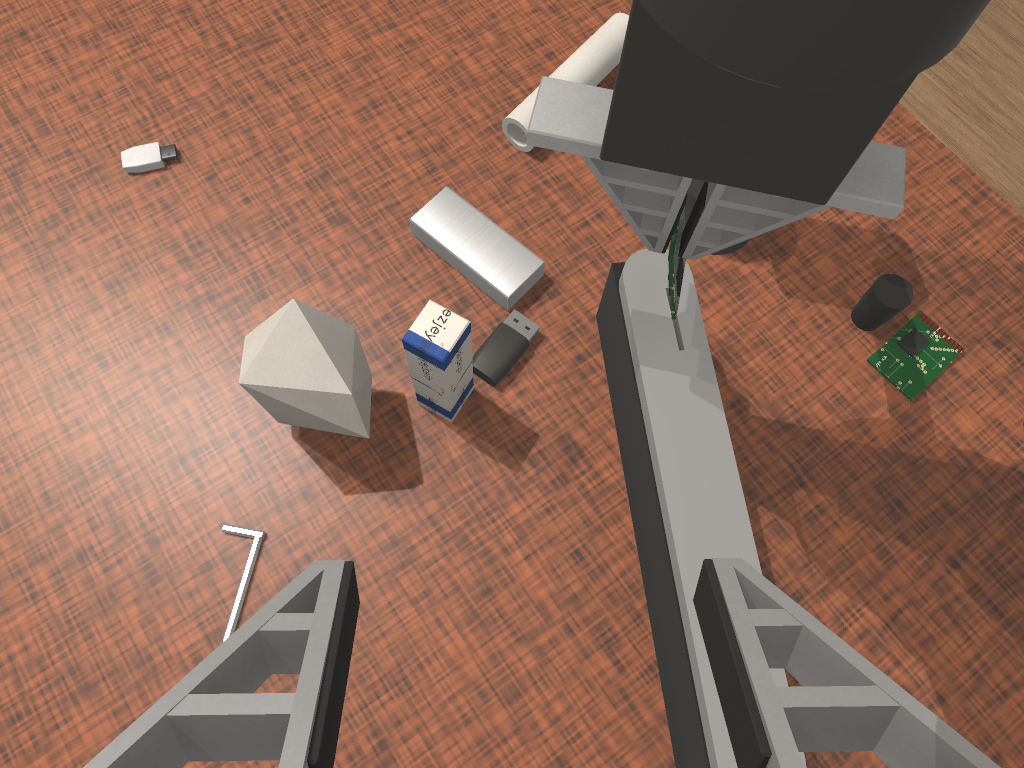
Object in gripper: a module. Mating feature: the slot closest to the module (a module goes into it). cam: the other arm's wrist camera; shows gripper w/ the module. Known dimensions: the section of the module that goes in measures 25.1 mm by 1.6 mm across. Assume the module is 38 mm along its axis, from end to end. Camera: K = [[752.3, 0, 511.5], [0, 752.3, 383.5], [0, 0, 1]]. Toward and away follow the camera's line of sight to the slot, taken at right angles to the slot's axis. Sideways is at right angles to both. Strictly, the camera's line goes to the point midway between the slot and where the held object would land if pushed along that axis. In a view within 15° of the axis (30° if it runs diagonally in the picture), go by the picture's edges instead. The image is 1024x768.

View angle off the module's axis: 33°
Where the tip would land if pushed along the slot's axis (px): [671, 304]
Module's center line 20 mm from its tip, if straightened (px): [693, 260]
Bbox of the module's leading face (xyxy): [671, 259, 685, 320]

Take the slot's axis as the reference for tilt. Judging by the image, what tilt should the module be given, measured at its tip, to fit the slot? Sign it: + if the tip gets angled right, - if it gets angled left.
-15°

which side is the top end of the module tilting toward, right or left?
left
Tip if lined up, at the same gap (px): [682, 303]

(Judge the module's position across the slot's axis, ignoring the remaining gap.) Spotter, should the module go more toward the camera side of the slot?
Yes

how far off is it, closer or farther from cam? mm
farther, 5 mm
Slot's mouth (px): [674, 318]
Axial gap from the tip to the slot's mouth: 12 mm

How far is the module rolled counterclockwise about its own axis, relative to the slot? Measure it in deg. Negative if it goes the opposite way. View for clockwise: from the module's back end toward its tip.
-20

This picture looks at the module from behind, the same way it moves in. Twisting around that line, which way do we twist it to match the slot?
Counterclockwise.
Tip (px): [678, 289]
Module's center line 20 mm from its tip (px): [677, 256]
